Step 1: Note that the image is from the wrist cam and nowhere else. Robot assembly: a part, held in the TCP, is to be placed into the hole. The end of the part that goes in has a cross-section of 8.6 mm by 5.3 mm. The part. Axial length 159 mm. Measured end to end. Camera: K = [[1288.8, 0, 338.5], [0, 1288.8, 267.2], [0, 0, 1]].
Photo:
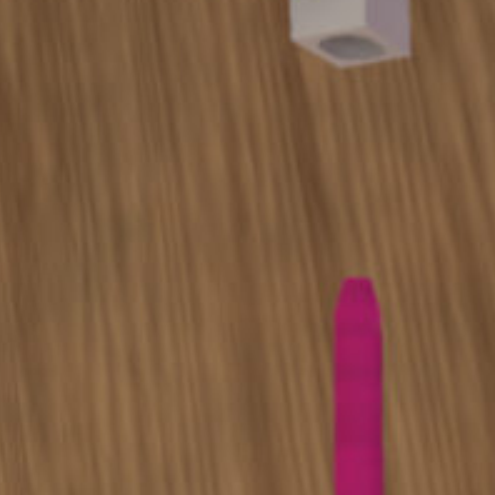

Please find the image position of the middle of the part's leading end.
[357, 281]

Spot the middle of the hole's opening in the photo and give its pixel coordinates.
[352, 48]

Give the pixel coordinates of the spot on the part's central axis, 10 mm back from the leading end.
[357, 369]

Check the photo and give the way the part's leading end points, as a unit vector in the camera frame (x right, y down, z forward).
[0.00, -0.98, 0.19]

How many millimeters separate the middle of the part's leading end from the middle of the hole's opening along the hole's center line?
27.3 mm

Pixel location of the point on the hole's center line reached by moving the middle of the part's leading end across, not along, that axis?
[359, 281]

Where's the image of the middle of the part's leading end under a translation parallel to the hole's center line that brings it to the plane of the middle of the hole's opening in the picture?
[350, 47]

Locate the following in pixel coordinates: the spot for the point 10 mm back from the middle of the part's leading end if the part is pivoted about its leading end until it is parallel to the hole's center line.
[360, 369]

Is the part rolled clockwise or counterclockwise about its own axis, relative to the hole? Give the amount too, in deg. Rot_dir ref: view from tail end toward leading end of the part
26 degrees clockwise

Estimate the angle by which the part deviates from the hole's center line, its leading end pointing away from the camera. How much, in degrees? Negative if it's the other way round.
3

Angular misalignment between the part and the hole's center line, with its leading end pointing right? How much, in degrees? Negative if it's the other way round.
1
